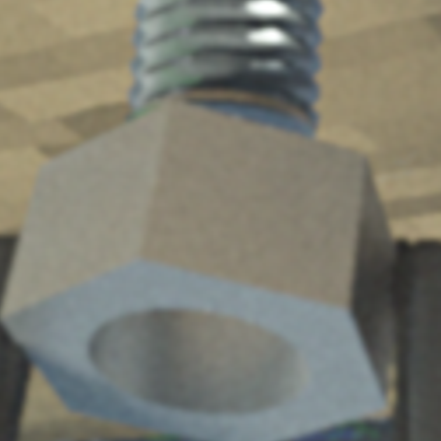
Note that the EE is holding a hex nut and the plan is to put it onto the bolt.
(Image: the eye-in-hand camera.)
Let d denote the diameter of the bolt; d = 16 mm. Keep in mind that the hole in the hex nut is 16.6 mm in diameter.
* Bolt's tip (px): (222, 140)
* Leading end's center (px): (225, 210)
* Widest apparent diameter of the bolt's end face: 178 px
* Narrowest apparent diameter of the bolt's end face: 67 px
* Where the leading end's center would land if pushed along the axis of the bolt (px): (230, 132)

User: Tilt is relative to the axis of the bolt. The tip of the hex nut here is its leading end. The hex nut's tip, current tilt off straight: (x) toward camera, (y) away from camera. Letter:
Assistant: y

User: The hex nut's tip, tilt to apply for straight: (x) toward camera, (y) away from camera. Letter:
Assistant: x

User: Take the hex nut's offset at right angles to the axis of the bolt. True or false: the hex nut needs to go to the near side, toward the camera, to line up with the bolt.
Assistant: False

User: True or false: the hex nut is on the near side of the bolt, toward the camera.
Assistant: True

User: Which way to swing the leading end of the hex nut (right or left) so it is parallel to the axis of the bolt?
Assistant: Left

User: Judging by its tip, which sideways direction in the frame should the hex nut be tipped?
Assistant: Left
